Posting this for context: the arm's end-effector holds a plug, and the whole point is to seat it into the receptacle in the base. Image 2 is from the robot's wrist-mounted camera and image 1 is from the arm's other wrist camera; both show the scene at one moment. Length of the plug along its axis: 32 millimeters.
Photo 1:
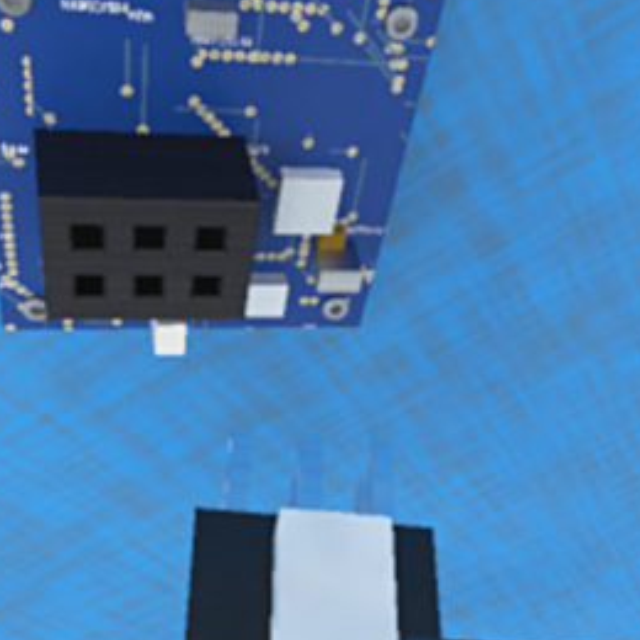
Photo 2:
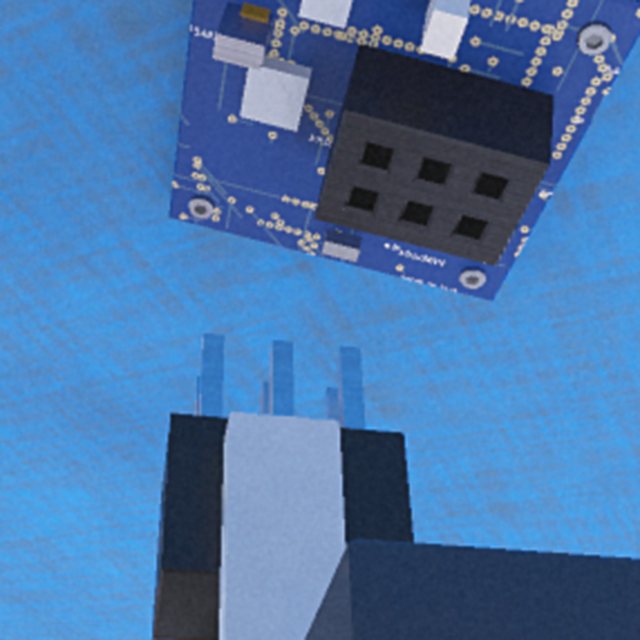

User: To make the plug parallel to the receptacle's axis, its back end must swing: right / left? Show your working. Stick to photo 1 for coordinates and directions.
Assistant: Tip at (305, 461)
10 mm back along its center line: (305, 531)
If it were straight, that would be at (321, 530)
The difference has a component of 16.4 px left
At about 8.86 px/mm, that's 16.4 / 8.86 = 1.9 mm
Its back end leans asin(1.9 / 10) = 11° that way, so its tip points right
Answer: Right

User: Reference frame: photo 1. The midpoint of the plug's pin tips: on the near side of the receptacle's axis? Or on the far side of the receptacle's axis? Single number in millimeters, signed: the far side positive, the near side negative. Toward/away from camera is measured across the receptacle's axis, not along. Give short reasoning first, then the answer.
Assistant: Photo 1: tip at (305, 461), receptacle at (150, 265)
Photo 2: tip at (275, 368), receptacle at (425, 195)
Let g be the gap along the axis, d the offset away from photo 1's camera, and s the offset to the right in photo 1
s ≈ 14.5 mm
In photo 1 it looks 24.0 mm out along the axis: 0.64 g + 0.77 d - 0.06 s = 24.0
In photo 2 it looks 21.8 mm out along the axis: 0.67 g - 0.74 d + 0.03 s = 21.8
Solving: g = 35.2 mm, d = 3.0 mm
Answer: 3.0

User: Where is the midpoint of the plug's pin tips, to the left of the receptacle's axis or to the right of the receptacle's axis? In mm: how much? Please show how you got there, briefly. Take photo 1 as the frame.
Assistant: Tip at (305, 461), receptacle at (150, 265)
Gap along the axis ≈ 35.3 mm
Pushed straight in, it lands at (259, 264)
Its miss has a component of 107.4 px right
Scale that way ≈ 7.4 px/mm
Offset = 107.4 / 7.4 = 14.5 mm
Answer: Right, 14.5 mm

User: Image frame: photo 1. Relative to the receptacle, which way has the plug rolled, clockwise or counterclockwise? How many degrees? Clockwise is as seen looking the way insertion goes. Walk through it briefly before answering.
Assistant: Across its tip, its midline runs from (227, 454) to (382, 468)
Matched to the receptacle, that would run from (227, 453) to (381, 469)
So it's rolled about 1° counterclockwise
Answer: Counterclockwise, 1°

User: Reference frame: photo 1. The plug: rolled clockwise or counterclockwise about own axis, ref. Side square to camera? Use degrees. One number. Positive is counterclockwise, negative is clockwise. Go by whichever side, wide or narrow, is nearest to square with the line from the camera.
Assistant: -8
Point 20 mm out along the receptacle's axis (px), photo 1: (165, 372)
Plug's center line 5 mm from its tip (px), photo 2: (276, 401)
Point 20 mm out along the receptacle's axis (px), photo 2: (409, 302)
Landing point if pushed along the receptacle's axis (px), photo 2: (321, 170)

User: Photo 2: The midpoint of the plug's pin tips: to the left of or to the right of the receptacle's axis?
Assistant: Left

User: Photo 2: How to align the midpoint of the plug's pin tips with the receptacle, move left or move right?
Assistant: Right
